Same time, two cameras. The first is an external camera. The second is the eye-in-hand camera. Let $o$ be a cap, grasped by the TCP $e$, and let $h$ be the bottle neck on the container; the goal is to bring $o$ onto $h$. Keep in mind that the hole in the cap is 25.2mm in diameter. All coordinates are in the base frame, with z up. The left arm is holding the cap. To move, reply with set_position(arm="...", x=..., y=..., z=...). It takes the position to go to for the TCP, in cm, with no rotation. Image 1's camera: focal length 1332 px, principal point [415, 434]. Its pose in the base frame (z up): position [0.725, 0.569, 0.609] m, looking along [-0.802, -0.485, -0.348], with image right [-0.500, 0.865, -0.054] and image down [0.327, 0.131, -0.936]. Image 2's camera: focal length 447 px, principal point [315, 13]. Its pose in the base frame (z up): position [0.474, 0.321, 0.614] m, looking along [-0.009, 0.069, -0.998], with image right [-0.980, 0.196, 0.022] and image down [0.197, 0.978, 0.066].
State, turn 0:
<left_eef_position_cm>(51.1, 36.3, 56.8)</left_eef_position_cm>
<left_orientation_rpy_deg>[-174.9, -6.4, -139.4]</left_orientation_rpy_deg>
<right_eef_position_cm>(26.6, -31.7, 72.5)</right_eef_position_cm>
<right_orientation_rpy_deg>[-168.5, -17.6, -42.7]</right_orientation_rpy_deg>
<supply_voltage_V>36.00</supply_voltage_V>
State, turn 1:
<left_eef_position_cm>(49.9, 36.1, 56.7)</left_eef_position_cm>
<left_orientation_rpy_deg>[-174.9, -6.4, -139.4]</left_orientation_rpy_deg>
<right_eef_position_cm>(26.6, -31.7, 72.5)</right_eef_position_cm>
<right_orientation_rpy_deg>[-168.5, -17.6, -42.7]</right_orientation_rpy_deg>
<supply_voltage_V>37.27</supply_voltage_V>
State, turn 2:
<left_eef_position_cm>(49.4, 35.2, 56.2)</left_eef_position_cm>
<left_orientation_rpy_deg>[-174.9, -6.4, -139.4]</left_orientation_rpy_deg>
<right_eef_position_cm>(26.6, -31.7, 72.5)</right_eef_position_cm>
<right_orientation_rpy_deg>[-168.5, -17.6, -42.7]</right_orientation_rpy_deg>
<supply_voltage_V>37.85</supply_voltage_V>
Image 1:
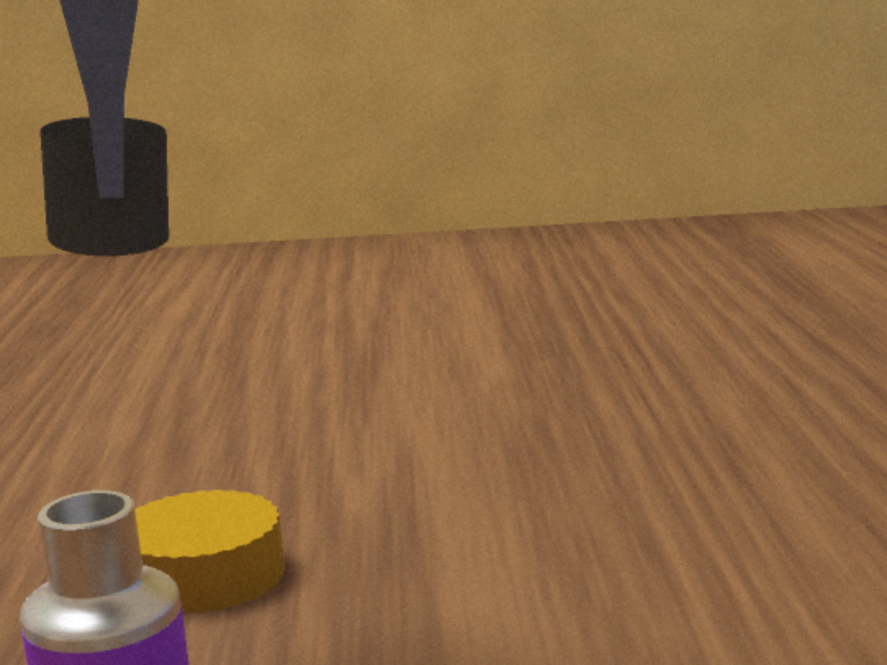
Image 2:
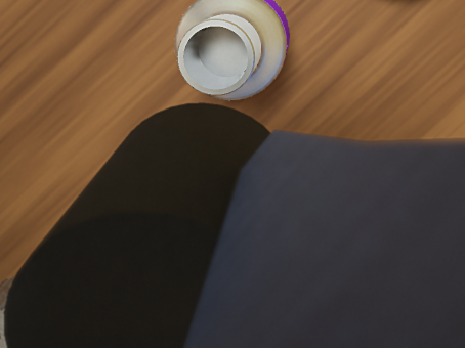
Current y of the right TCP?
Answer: -31.7 cm
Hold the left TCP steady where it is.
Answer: set_position(arm="left", x=49.4, y=35.2, z=56.2)
